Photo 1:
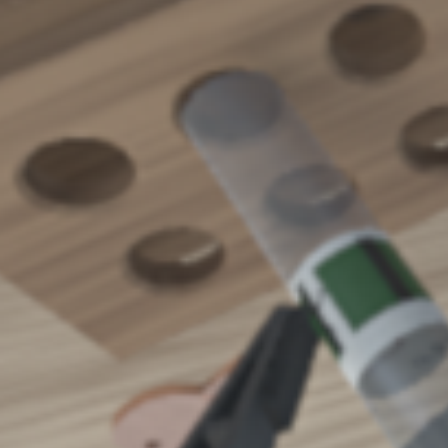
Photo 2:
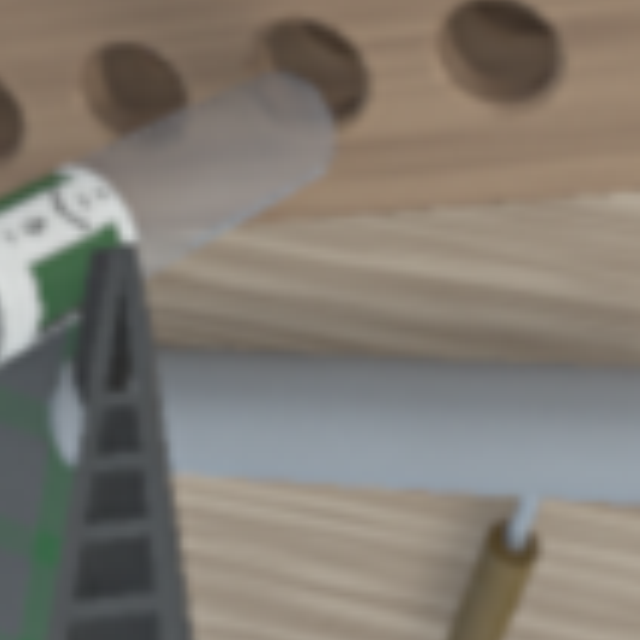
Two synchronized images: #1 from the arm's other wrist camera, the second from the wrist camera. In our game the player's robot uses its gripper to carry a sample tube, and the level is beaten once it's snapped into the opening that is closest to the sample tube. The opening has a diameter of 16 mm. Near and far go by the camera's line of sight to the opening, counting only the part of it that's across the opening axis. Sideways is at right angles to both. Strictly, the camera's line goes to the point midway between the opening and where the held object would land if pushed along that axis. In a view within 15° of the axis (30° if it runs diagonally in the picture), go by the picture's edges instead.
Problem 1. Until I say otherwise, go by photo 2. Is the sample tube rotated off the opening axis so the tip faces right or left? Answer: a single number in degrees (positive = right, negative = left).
+20
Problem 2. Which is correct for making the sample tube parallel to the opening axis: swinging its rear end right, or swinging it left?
Right
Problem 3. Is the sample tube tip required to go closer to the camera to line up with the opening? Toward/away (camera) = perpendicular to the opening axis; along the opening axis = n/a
Yes
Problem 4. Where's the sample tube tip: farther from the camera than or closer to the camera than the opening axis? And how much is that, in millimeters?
4.9 mm farther
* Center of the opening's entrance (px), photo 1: (232, 110)
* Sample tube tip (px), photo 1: (229, 103)
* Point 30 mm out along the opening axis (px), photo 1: (244, 240)
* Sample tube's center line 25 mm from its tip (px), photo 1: (301, 207)
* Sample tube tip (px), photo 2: (291, 124)
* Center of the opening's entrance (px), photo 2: (306, 77)
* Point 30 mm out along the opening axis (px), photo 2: (226, 203)
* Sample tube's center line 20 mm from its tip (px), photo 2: (192, 176)
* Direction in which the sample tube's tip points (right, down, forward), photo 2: [0.51, -0.27, 0.82]
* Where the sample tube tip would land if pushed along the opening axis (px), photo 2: (301, 109)
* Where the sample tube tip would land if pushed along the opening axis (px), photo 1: (228, 87)
